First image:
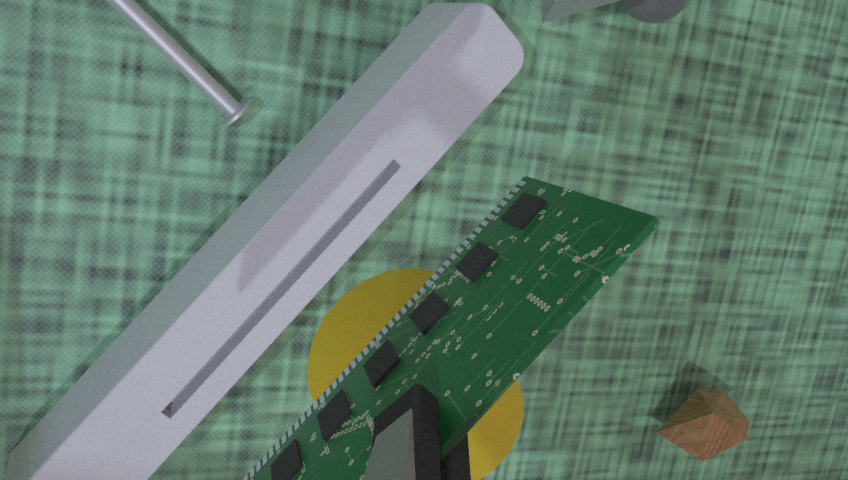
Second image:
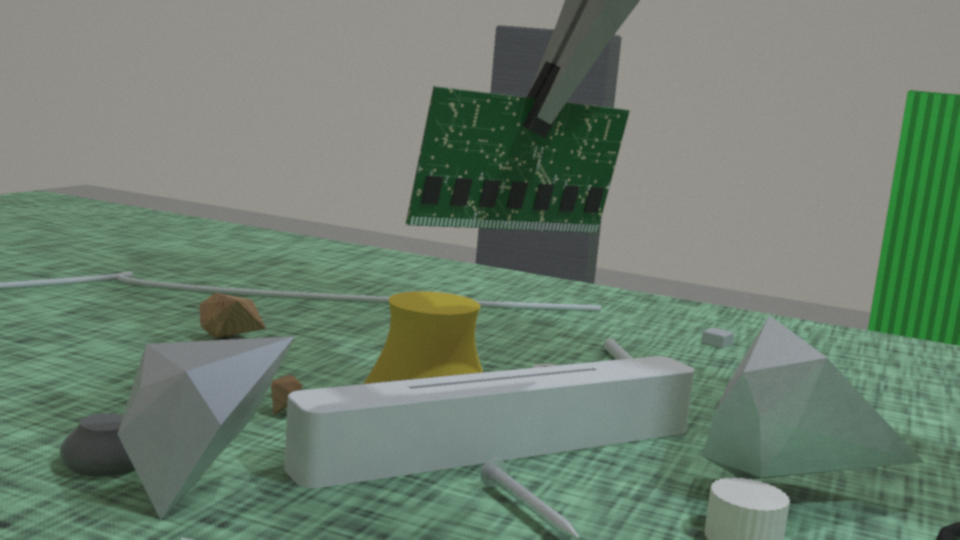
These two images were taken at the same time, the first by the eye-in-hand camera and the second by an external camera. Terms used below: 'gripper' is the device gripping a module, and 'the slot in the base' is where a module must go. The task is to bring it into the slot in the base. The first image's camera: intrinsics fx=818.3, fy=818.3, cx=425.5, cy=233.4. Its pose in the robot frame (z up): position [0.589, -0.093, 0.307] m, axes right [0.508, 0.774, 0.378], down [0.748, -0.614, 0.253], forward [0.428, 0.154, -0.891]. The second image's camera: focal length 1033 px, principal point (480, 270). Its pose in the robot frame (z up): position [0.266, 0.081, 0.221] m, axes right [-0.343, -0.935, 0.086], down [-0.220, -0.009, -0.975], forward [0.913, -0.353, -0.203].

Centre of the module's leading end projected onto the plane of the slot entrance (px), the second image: (492, 381)
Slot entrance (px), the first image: (283, 287)
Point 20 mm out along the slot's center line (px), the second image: (511, 335)
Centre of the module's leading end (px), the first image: (374, 342)
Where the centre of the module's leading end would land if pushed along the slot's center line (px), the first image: (298, 254)
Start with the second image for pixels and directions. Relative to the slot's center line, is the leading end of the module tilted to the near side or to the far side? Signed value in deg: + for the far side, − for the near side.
7
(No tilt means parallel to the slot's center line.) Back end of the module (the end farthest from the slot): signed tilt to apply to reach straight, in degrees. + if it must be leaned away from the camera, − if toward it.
7°
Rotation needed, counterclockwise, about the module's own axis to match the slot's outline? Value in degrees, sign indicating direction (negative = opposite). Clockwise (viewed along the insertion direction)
0
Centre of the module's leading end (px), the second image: (506, 228)
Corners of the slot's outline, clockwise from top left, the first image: (391, 161), (399, 168), (172, 416), (163, 410)
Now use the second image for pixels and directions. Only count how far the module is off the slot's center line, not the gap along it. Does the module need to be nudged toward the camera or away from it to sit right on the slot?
Away from it
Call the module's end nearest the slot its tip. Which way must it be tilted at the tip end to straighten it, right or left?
right
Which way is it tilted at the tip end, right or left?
left
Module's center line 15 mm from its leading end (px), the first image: (386, 364)
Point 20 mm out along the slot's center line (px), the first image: (299, 309)
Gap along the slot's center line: 70.2 mm
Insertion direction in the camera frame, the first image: [-0.38, -0.25, 0.89]
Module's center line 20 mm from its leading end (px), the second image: (517, 185)
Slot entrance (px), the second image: (507, 377)
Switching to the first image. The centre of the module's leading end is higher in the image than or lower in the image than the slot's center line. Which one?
Higher
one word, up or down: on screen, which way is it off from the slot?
up
